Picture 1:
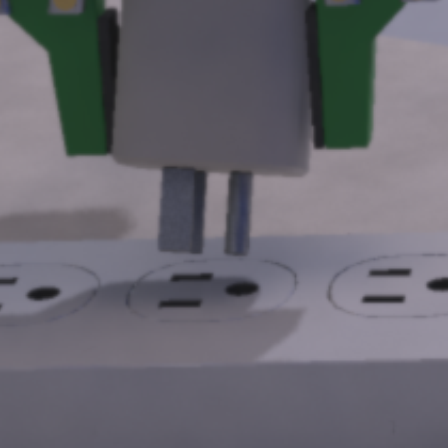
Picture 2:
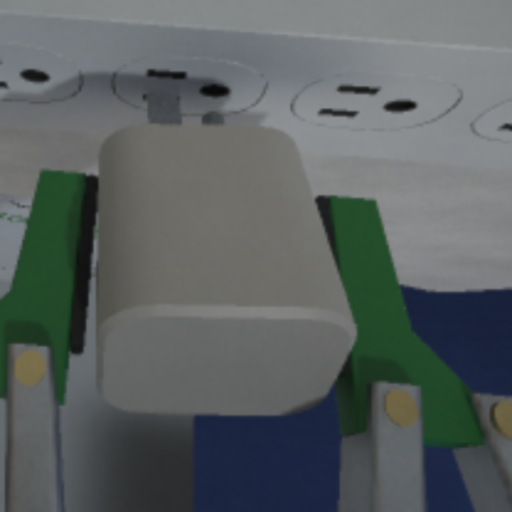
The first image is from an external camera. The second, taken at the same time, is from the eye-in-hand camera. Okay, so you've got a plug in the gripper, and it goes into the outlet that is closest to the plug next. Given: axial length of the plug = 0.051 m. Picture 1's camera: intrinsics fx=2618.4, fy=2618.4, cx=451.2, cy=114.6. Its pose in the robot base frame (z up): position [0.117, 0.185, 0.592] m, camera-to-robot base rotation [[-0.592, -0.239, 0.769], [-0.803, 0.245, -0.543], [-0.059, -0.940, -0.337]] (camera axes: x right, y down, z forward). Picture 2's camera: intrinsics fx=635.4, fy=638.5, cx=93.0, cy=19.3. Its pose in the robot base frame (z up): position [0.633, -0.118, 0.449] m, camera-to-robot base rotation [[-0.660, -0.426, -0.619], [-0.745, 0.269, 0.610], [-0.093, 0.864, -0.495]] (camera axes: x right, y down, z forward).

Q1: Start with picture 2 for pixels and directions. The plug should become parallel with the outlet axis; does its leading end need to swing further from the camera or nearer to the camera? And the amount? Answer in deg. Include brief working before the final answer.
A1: If it were straight, the plug would be seen about 68° from end-on
It's seen about 45° from end-on
Its rear end leans 68 - 45 = 23° nearer to the camera, so its leading end points further from the camera
Final answer: 23° nearer

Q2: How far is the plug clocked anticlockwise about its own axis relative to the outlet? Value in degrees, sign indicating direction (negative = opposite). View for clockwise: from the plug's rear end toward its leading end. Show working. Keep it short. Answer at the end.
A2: Across its leading end, its midline runs from (145, 116) to (223, 118)
Matched to the outlet, that would run from (145, 116) to (223, 118)
So it's rolled about 0°
Final answer: 0
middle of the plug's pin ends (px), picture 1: (206, 253)
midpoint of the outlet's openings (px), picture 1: (212, 289)
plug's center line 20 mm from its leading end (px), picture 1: (212, 151)
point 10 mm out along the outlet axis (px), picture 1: (207, 242)
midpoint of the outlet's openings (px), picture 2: (187, 88)
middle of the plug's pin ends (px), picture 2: (184, 117)
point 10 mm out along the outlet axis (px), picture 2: (186, 132)
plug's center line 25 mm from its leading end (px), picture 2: (198, 218)
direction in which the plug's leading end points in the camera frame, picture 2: [0.01, -0.59, 0.81]
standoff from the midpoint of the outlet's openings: 7.1 mm
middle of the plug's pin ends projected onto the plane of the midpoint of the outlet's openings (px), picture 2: (185, 86)
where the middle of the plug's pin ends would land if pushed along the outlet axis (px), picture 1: (209, 287)

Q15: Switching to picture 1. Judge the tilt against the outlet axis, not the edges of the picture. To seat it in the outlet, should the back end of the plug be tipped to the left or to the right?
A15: left

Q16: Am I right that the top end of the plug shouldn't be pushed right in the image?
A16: Yes

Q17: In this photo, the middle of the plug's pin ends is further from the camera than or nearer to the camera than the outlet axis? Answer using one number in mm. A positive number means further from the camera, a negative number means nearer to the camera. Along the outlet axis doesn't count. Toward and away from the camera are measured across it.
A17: 1.2

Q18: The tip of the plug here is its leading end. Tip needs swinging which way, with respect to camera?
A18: Away from the camera.

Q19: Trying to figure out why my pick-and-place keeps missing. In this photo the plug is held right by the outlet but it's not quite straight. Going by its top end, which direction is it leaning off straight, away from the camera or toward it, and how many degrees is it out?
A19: Away from the camera, 23°
